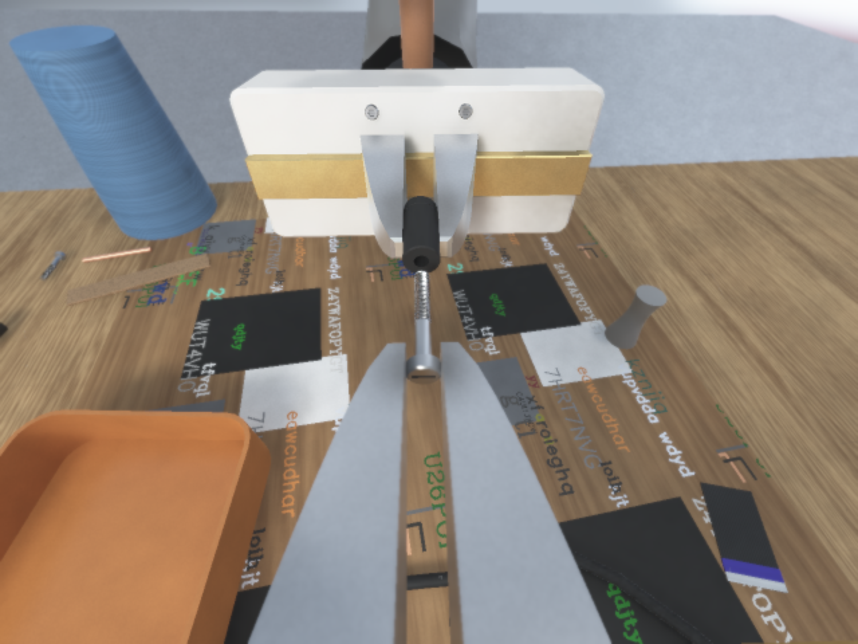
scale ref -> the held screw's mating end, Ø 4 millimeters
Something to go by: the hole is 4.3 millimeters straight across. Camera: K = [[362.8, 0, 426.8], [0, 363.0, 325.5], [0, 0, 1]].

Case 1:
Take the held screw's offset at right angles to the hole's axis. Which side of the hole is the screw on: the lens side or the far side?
the lens side
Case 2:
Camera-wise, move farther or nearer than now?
Farther
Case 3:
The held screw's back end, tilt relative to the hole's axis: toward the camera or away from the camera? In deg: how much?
0.0°
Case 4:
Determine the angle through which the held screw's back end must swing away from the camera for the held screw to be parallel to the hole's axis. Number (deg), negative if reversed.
0.0
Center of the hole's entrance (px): (421, 261)
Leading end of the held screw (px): (421, 275)
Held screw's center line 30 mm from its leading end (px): (423, 375)
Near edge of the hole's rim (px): (421, 255)
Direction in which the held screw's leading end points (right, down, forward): [-0.02, -0.80, 0.60]
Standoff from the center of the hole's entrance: 8.2 mm
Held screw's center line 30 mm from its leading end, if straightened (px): (423, 375)
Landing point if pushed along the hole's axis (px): (421, 254)
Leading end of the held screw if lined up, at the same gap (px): (421, 282)
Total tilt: 0.0°
